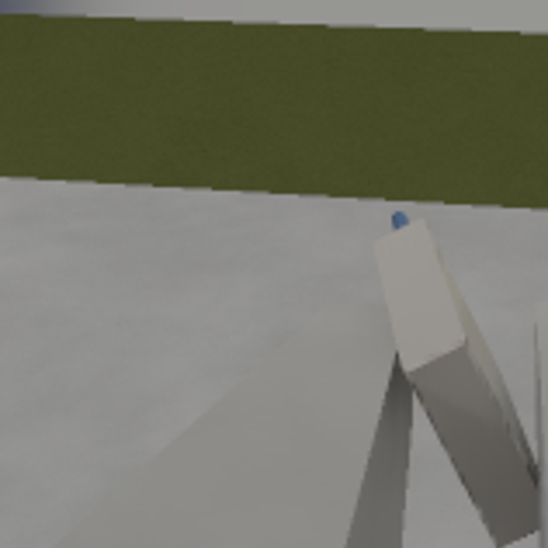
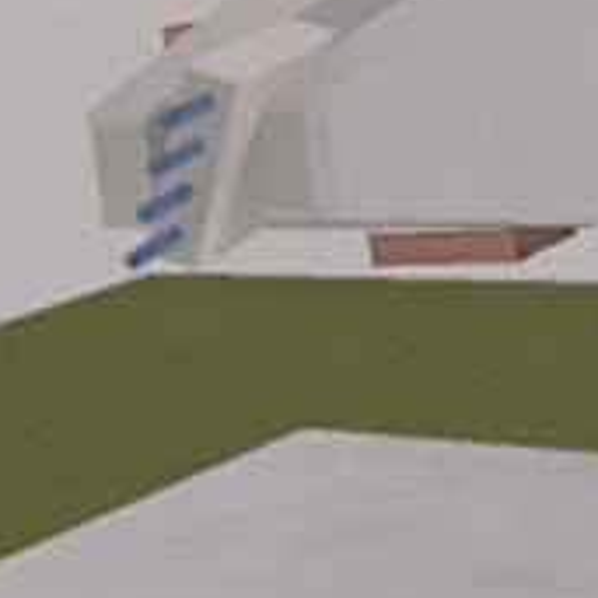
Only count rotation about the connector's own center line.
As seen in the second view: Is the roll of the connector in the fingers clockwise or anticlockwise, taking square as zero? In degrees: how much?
Clockwise, 24°

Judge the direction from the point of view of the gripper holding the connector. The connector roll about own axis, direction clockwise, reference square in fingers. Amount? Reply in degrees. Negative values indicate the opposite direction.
-24

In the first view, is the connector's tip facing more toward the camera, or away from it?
Away
